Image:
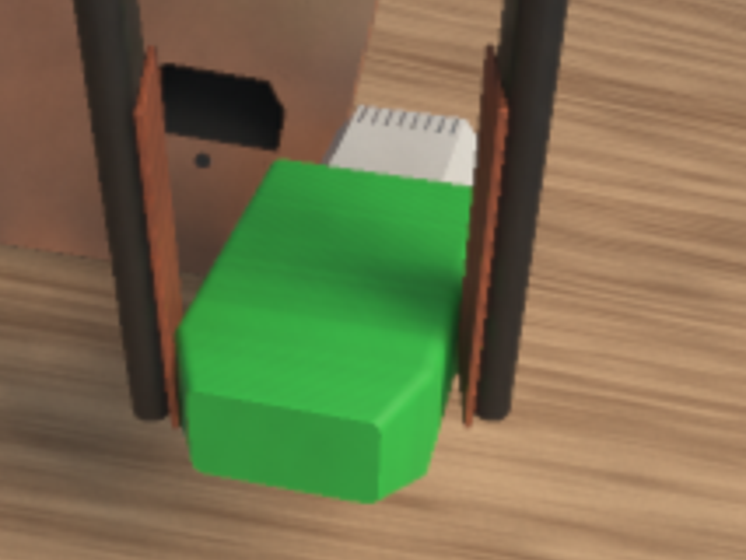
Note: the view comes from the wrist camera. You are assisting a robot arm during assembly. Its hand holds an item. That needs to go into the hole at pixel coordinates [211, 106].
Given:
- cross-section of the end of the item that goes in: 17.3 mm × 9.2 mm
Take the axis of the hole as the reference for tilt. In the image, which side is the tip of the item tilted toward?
Right
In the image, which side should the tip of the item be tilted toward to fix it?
Left
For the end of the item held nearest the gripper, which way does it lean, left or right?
left
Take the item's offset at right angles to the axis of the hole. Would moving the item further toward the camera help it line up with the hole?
Yes
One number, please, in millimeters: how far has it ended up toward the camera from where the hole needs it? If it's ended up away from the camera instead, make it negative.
-1 mm
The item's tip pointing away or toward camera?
away
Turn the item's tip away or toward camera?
toward
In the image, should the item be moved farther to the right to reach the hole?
No
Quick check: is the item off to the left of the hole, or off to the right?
It's off to the right.
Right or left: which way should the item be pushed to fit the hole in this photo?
It should be pushed to the left.
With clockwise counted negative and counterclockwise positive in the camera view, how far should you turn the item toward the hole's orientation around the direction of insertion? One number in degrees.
-11°
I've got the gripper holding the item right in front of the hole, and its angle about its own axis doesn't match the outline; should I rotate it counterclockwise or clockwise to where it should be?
Rotate it 11° clockwise.
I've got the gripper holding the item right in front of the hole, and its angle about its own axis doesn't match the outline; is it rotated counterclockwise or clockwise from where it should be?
It's rotated 11° counterclockwise from where it should be.
